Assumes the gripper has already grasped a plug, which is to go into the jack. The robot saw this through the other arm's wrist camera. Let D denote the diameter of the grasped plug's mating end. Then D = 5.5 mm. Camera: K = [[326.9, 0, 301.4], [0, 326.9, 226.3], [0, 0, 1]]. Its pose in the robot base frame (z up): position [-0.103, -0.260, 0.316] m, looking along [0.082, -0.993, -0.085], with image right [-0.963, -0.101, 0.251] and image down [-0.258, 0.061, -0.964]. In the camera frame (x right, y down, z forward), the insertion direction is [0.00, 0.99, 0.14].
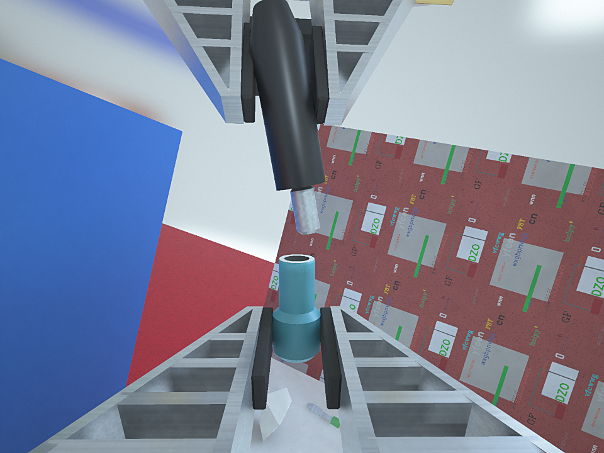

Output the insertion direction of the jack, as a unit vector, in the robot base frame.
[-0.24, -0.08, -0.97]
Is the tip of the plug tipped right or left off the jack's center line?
Right
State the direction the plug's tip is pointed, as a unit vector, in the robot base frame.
[-0.40, -0.12, -0.91]
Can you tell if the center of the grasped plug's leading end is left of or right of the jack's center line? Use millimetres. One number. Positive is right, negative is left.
2.9
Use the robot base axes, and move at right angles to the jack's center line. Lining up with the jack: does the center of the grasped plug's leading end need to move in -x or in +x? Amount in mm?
+x, 2.7 mm
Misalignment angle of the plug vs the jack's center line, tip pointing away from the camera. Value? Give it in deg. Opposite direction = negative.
1.5
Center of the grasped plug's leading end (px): [309, 232]
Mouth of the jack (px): [296, 258]
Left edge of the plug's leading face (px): [301, 233]
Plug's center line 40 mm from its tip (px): [278, 52]
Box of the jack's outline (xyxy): [284, 255, 309, 261]
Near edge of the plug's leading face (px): [309, 234]
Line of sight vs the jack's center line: 76.2 degrees
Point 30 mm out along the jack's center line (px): [297, 127]
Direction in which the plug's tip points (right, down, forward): [0.17, 0.97, 0.17]
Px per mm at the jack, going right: 4.2
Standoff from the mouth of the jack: 6.1 mm
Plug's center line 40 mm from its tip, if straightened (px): [310, 51]
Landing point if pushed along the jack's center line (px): [308, 257]
